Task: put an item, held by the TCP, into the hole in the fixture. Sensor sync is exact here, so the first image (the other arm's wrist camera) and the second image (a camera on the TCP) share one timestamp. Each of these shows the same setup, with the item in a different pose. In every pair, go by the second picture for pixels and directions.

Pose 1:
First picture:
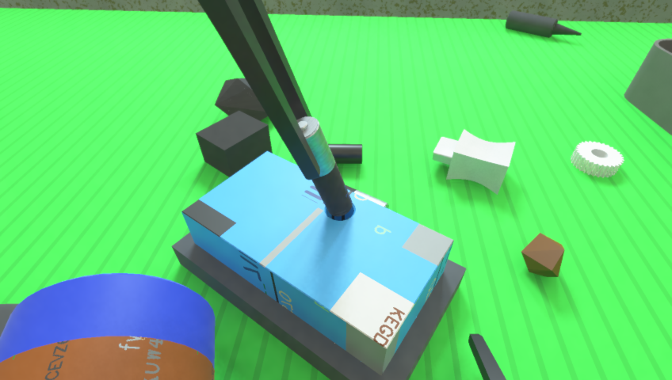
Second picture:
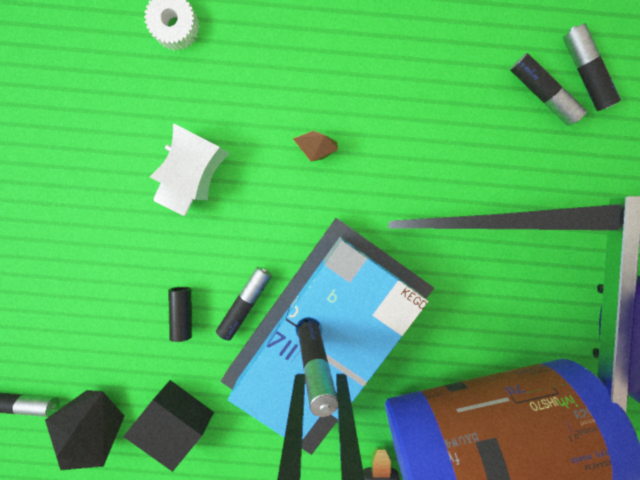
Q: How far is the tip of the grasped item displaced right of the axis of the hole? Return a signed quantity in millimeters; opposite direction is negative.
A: 0.0

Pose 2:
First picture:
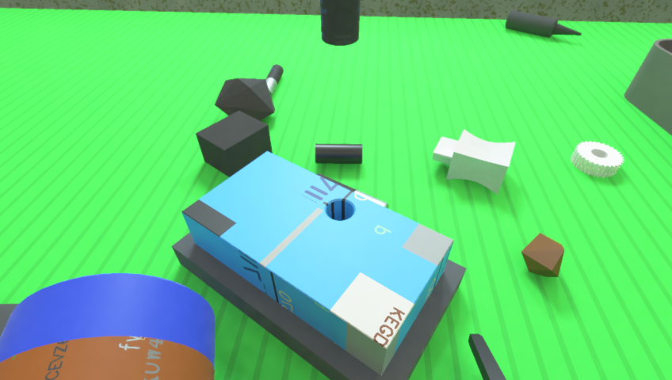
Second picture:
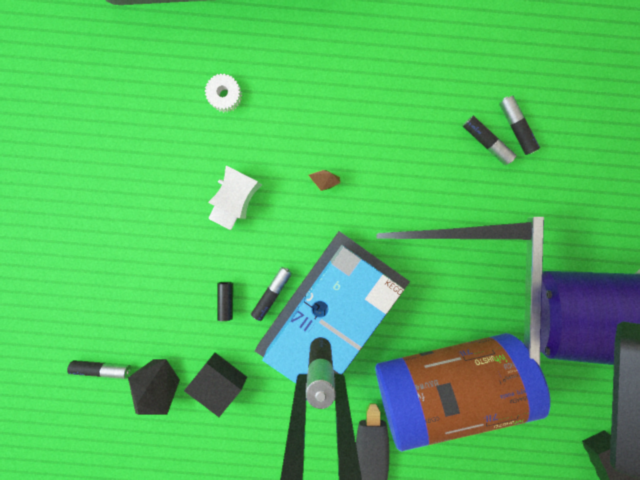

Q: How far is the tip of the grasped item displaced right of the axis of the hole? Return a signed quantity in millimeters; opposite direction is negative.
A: 0.0

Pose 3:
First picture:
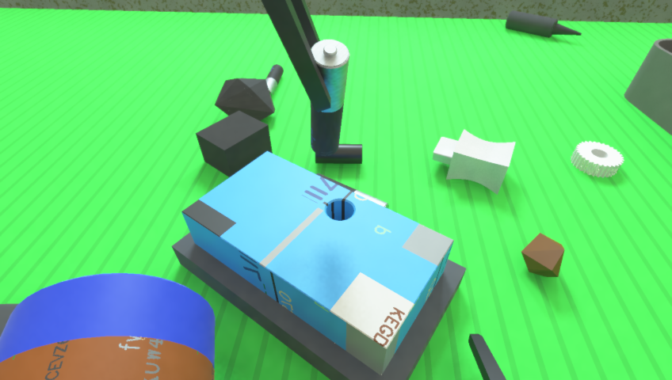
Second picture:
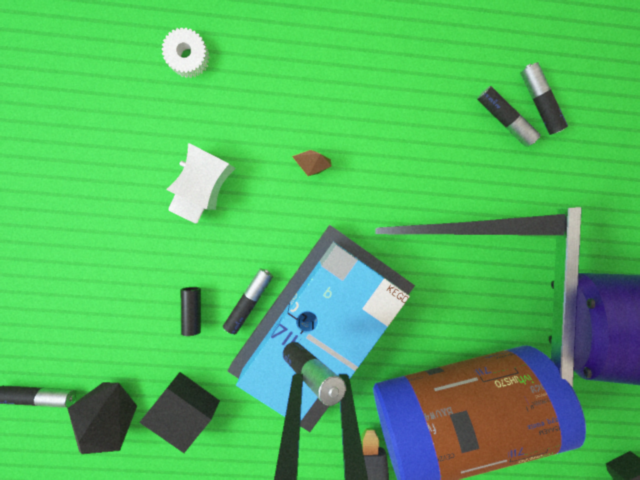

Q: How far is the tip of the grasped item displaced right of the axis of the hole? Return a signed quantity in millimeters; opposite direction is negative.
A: -6.9

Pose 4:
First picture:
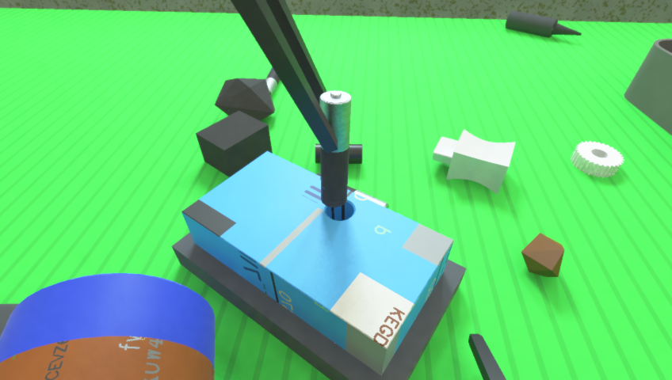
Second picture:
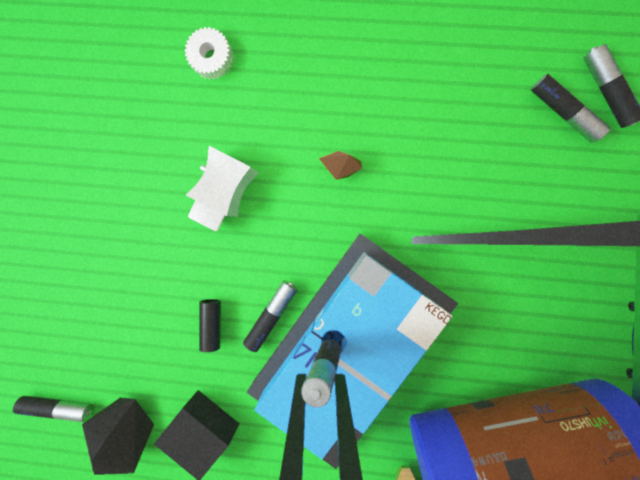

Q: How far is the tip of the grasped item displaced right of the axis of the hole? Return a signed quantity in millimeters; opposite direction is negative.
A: -1.5
